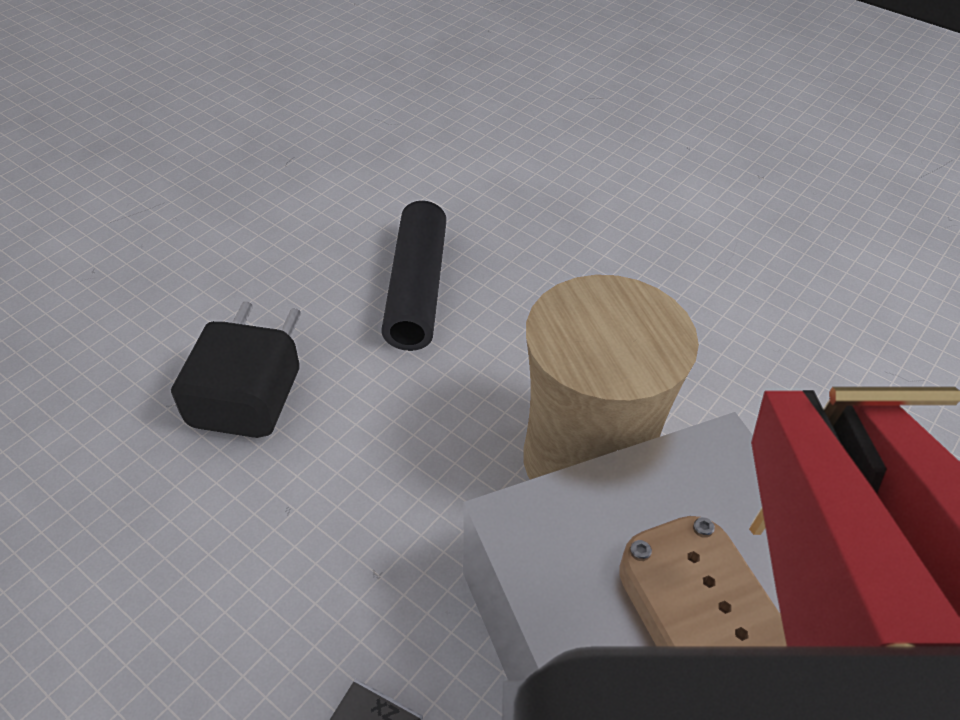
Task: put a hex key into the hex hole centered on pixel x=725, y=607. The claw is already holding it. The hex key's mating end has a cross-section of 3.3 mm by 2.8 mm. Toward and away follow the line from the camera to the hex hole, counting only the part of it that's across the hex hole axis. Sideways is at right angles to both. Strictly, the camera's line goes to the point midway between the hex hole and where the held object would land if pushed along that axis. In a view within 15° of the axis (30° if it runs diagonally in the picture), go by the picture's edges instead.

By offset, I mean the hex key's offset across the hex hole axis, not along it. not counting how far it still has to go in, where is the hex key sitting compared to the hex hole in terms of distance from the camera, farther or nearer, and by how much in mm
farther, 9 mm
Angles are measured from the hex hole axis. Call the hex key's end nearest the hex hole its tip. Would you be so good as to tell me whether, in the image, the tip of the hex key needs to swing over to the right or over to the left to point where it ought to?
It needs to swing 3° over to the right.
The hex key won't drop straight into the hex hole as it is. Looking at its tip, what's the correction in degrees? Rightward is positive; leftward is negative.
+3°
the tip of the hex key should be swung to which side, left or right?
right
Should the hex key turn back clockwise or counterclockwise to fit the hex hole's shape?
counterclockwise
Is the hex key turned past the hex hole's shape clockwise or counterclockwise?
clockwise
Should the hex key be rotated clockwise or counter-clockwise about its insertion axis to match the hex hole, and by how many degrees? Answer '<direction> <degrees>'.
counter-clockwise 22
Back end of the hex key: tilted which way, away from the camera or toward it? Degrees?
Toward the camera, 6°
